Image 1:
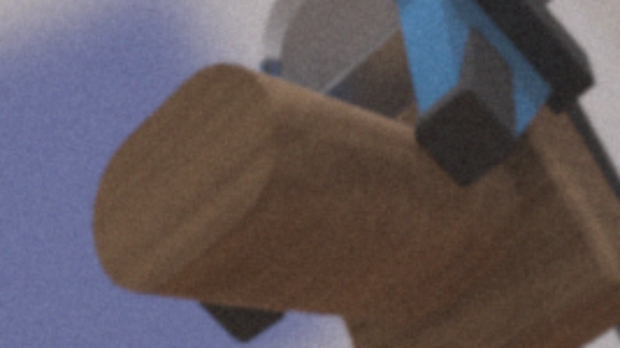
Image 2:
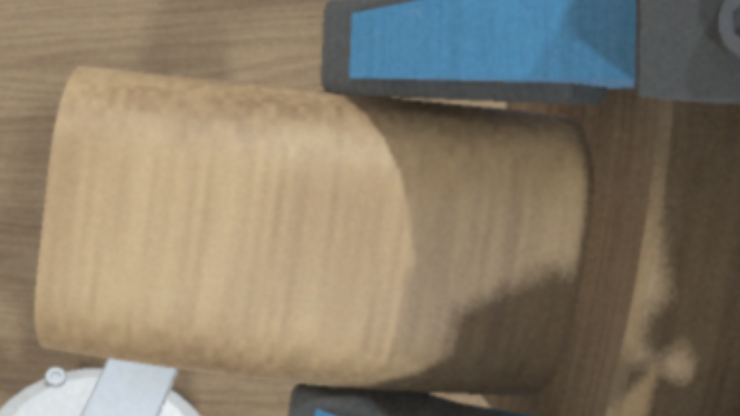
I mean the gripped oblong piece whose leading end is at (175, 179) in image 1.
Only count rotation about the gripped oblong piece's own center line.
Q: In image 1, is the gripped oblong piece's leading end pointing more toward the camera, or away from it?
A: Toward
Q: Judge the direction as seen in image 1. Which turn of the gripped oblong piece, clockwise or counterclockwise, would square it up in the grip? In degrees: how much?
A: 0.0°
